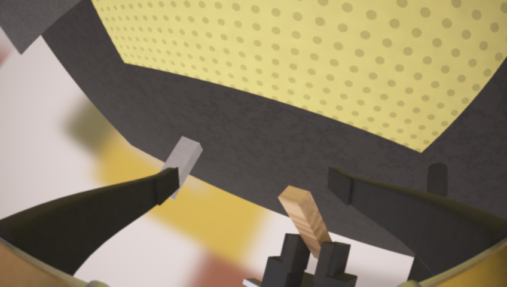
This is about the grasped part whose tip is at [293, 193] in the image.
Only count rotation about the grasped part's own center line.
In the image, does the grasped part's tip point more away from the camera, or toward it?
toward
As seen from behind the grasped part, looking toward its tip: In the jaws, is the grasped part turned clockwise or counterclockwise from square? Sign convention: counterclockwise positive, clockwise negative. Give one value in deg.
11
